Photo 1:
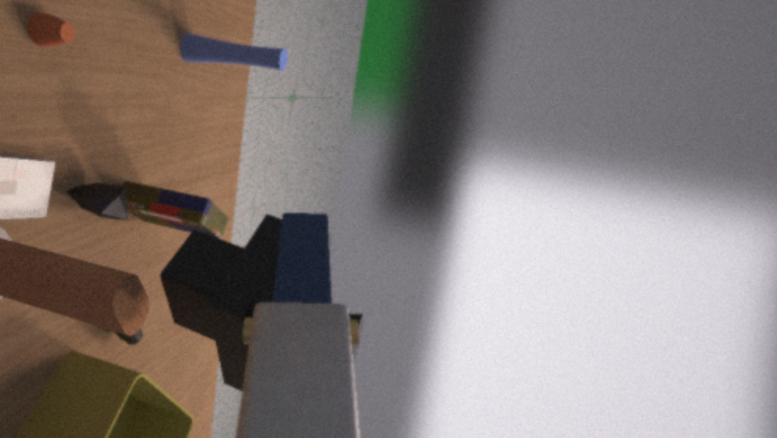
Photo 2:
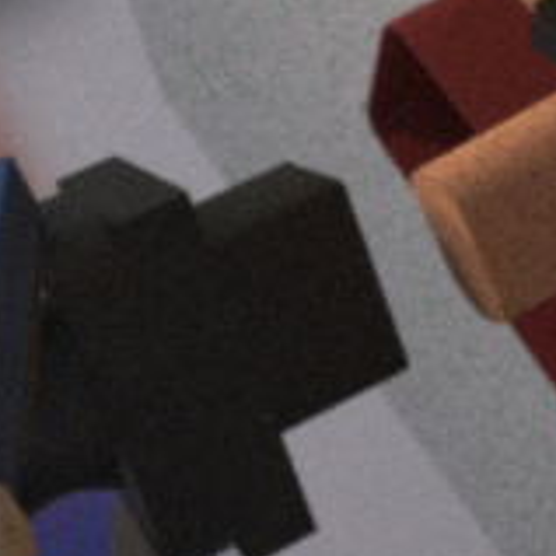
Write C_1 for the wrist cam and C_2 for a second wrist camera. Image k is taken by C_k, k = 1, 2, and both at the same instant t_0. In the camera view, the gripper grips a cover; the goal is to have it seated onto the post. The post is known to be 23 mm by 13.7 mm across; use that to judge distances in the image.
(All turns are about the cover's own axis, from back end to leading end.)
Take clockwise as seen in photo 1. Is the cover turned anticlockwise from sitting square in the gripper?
Yes
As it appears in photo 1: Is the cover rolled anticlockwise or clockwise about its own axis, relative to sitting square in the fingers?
Anticlockwise
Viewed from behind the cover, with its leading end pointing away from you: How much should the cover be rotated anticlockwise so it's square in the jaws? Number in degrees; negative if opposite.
-16
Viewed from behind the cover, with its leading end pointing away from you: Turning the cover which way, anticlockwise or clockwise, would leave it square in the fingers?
Clockwise
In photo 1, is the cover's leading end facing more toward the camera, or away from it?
Away
